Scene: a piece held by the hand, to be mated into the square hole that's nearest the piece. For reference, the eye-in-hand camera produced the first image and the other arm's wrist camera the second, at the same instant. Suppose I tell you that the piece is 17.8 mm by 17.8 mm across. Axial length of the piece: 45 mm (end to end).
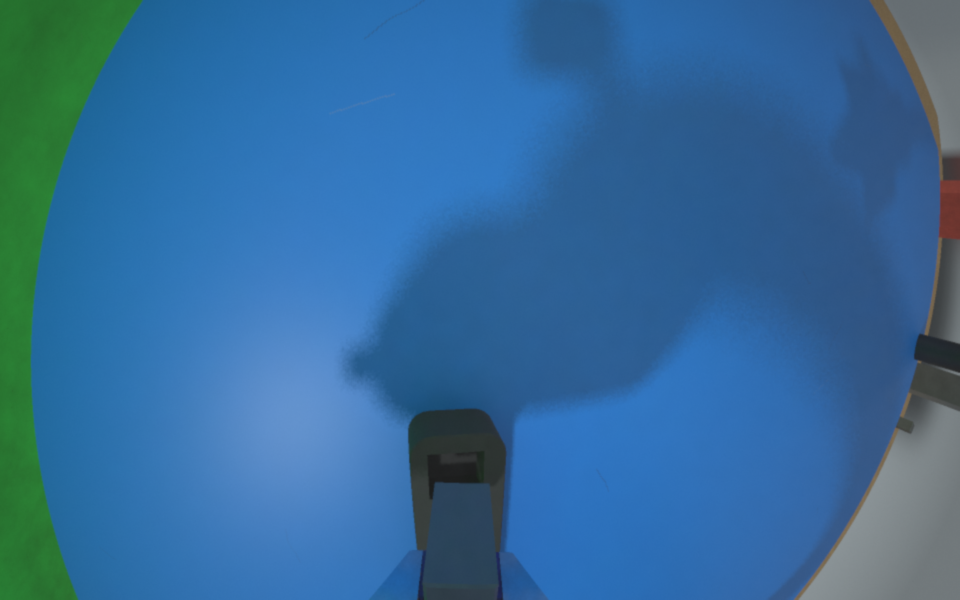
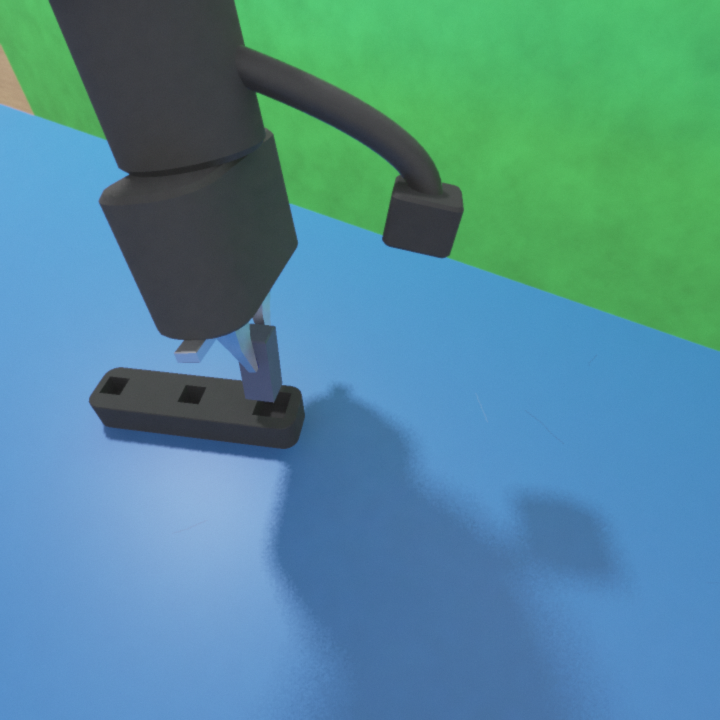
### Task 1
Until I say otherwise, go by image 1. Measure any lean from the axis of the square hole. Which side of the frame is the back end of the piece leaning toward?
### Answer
Left
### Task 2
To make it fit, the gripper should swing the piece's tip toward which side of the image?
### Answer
Left
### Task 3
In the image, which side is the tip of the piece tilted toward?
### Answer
Right
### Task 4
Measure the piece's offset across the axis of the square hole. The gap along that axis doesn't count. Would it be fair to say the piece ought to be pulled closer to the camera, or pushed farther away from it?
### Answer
pulled
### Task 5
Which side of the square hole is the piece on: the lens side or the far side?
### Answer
the far side
